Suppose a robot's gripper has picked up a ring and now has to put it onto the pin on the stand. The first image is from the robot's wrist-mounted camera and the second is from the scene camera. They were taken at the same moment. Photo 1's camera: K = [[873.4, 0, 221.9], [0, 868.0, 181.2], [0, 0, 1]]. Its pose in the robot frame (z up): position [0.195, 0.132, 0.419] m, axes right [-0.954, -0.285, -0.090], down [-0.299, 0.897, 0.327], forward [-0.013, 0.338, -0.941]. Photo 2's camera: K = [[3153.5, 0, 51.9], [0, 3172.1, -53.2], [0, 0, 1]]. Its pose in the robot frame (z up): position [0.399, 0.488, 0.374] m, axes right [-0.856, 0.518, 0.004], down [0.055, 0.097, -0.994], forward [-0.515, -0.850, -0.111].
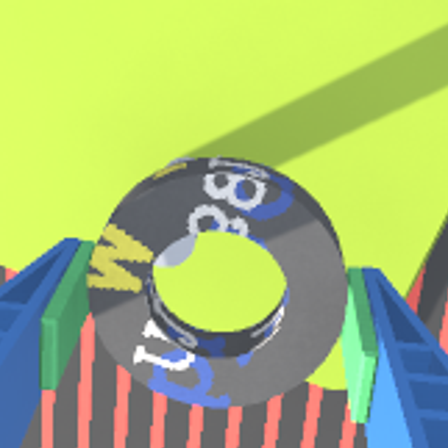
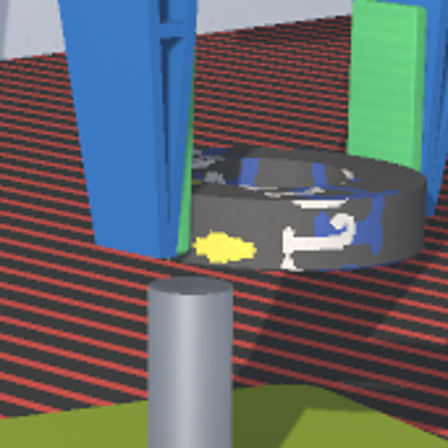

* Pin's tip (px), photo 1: (163,239)
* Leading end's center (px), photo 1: (219,272)
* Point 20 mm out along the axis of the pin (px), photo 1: (141,296)
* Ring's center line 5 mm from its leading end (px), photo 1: (217,287)
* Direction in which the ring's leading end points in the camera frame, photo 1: [0.06, -0.33, 0.94]
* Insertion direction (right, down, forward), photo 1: [0.09, -0.33, 0.94]
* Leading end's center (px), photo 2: (263,240)
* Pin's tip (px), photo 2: (190,285)
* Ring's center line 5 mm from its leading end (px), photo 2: (265,198)
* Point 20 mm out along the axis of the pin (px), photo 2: (192,114)
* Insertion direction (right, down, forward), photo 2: [0.00, 0.99, 0.11]
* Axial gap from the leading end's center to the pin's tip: 4.4 mm
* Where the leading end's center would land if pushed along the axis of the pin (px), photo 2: (263,277)
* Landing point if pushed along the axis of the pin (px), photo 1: (222,260)
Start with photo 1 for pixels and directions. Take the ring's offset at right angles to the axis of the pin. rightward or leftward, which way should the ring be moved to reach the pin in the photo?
leftward
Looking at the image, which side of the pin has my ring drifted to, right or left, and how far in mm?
Right, 9.8 mm
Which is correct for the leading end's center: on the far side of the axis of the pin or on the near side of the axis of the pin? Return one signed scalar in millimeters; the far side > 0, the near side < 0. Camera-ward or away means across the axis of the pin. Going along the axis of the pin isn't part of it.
0.7
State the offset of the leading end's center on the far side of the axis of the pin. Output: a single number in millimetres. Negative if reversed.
0.7
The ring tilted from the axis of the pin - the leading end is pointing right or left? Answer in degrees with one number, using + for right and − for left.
-2
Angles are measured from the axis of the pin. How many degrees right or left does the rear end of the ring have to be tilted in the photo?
2° left.
